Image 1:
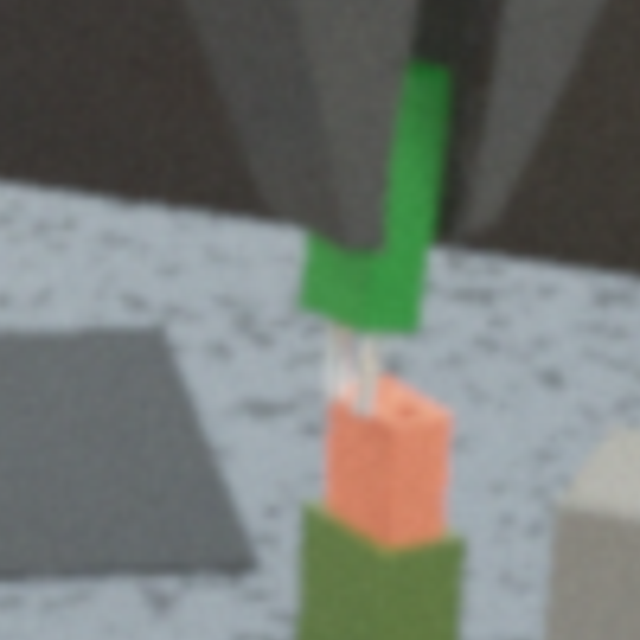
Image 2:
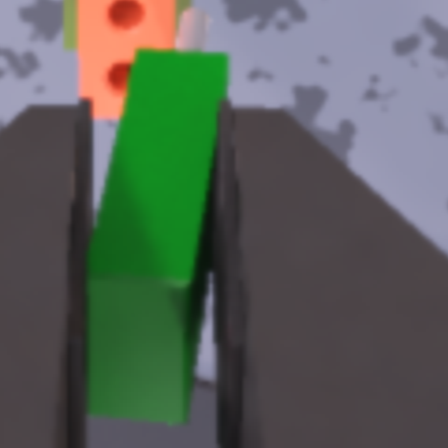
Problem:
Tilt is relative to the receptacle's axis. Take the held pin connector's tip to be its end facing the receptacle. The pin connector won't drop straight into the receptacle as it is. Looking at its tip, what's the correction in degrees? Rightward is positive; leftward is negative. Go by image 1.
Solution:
+4°
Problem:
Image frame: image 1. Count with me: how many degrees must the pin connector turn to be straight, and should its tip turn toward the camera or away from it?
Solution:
7 degrees, away from the camera.
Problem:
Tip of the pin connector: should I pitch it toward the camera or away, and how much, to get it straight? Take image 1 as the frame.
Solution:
Away, 7°
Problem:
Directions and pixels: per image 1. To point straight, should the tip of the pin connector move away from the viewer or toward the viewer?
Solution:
away
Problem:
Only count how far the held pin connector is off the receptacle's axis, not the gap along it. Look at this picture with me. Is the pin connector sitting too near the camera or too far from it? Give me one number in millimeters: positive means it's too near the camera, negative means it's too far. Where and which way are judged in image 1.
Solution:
+3 mm
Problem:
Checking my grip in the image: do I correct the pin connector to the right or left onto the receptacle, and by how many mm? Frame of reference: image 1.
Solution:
Right, 4 mm
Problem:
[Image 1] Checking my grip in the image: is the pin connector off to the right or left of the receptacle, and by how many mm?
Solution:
Left, 4 mm
